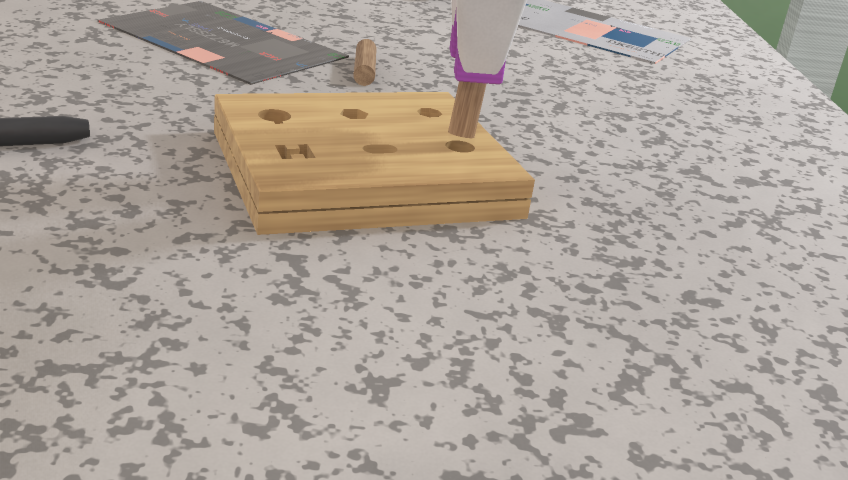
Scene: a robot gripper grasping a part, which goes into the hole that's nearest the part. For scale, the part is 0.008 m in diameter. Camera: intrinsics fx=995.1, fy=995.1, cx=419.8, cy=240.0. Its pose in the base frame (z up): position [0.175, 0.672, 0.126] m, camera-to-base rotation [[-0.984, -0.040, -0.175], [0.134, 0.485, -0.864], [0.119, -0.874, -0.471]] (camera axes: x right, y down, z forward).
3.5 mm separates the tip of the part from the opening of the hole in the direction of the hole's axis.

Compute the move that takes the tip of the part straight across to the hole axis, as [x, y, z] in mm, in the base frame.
[-0.1, 0.7, 0.0]

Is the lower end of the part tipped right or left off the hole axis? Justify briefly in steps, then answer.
Lower end at (461, 134)
10 mm back along its center line: (468, 101)
If it were straight, that would be at (465, 102)
The difference has a component of 2.4 px right
At about 3.44 px/mm, that's 2.4 / 3.44 = 0.7 mm
Its back end leans asin(0.7 / 10) = 4° that way, so its lower end points left
Final answer: left

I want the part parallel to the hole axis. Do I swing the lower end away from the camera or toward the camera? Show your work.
If it were straight, the part would be seen about 68° from end-on
It's seen about 80° from end-on
Its back end leans 80 - 68 = 12° away from the camera, so its lower end points toward the camera
Final answer: away

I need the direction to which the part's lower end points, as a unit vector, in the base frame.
[0.11, 0.18, -0.98]

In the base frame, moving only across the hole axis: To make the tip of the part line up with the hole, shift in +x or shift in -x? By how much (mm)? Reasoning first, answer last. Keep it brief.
Move right ≈ 0.2 mm, along [-0.97, 0.23, 0.00]
Move away from the camera ≈ -0.7 mm, along [-0.23, -0.97, 0.00]
x: 0.2 × -0.97 + -0.7 × -0.23 = 0.0 mm
Final answer: 0.0 mm

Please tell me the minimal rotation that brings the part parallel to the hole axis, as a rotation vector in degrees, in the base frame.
[-10, 7, 0]

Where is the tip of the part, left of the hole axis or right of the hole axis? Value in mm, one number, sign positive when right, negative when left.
-0.2

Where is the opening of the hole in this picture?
(460, 146)

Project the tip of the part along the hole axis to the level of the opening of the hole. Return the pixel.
(459, 145)
